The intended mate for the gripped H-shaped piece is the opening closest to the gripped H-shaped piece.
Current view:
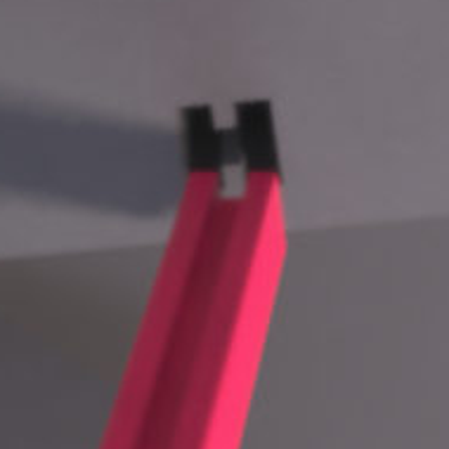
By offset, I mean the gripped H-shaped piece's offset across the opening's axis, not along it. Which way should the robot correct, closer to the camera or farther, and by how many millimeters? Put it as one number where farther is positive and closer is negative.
-4.1 mm

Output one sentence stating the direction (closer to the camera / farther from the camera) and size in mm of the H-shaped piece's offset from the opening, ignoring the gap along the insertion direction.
The H-shaped piece is 4.1 mm farther from the camera.

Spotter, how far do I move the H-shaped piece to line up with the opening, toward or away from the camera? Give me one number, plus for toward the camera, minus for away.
+4.1 mm

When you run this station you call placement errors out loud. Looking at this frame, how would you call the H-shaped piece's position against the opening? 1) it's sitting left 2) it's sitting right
2

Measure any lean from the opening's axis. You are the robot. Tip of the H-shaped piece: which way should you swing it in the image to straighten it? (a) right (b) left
b
